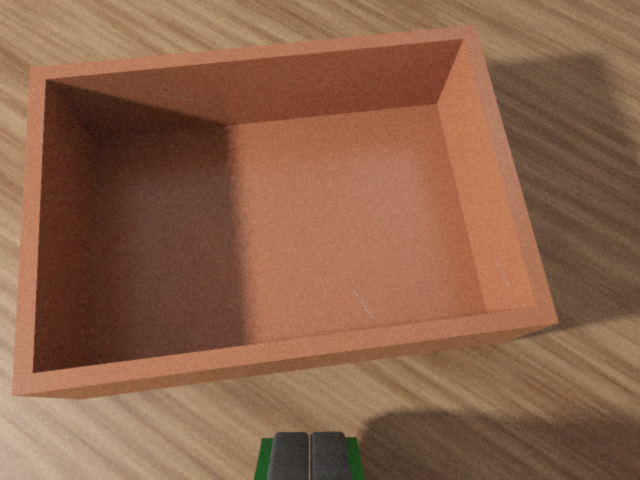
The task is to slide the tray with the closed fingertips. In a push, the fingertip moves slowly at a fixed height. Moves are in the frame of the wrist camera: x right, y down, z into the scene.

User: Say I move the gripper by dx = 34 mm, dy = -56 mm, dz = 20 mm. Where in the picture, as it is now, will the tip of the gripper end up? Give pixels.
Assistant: [437, 236]

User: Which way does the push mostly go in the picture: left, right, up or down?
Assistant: up

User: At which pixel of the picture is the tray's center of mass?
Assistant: [279, 218]

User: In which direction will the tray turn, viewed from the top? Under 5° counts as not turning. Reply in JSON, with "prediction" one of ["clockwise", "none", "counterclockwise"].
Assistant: {"prediction": "counterclockwise"}
